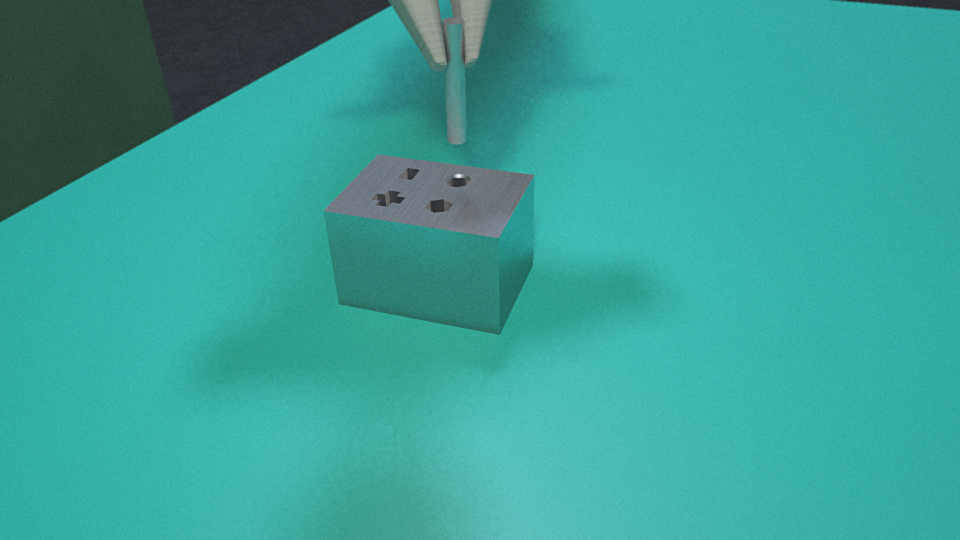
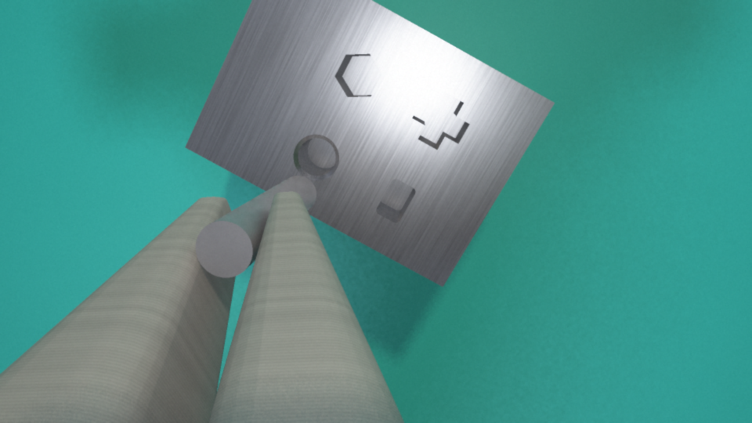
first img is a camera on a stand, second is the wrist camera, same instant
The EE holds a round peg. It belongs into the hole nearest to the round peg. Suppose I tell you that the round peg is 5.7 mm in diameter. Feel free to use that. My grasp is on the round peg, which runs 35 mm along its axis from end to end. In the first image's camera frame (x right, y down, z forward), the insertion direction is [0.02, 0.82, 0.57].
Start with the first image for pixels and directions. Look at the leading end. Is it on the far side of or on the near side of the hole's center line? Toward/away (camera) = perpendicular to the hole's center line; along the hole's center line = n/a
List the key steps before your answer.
The first image: leading end at (457, 139), hole at (457, 180)
The second image: leading end at (298, 193), hole at (316, 157)
Let g be the gap along the axis, d the offset away from the first image's camera, and s the offset to the right in the first image
s ≈ 0.4 mm
In the first image it looks 11.8 mm out along the axis: 0.88 g + 0.47 d = 11.8
In the second image it looks 2.7 mm across the axis (down is positive): 0.71 d - 0.71 s = 2.7
Solving: g = 11.2 mm, d = 4.2 mm
=> Far side
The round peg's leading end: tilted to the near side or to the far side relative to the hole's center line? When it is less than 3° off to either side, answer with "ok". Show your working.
If it were straight, the round peg would be seen about 65° from end-on
It's seen about 63° from end-on
Its rear end leans 65 - 63 = 2° to the near side, so its leading end points to the far side
=> ok
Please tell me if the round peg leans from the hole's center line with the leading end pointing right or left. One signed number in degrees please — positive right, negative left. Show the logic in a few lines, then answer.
Leading end at (457, 139)
30 mm back along its center line: (453, 38)
If it were straight, that would be at (452, 36)
The difference has a component of 1.1 px right
At about 3.74 px/mm, that's 1.1 / 3.74 = 0.3 mm
Its rear end leans asin(0.3 / 30) = 1° that way, so its leading end points left
=> -1
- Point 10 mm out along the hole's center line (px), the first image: (456, 149)
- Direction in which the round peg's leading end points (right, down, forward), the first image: [0.01, 0.80, 0.60]
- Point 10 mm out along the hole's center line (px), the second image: (305, 166)
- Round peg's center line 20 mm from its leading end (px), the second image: (263, 219)
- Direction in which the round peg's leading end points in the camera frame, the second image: [0.08, -0.18, 0.98]
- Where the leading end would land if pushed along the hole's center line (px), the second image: (311, 181)
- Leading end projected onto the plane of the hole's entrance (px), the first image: (458, 173)
